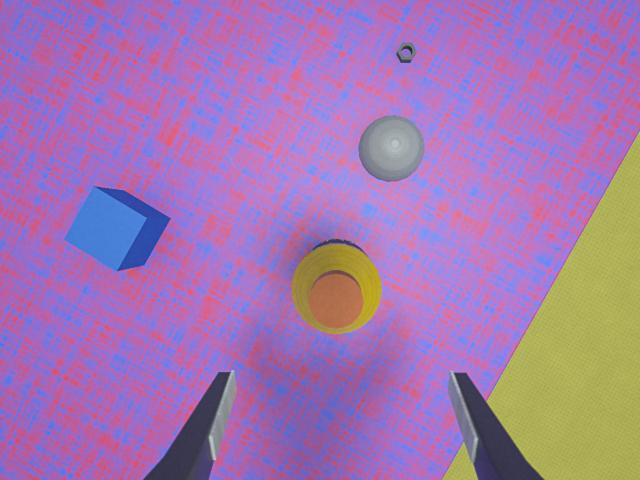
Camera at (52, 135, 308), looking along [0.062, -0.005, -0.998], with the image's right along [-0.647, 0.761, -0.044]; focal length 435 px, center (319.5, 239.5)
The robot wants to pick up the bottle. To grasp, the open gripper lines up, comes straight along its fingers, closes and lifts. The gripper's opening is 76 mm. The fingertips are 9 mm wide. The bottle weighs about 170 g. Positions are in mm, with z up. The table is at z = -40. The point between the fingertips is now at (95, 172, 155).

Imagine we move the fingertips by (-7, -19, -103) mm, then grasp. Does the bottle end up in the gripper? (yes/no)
yes

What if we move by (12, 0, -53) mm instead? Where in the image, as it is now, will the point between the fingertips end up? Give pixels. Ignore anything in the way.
(324, 358)
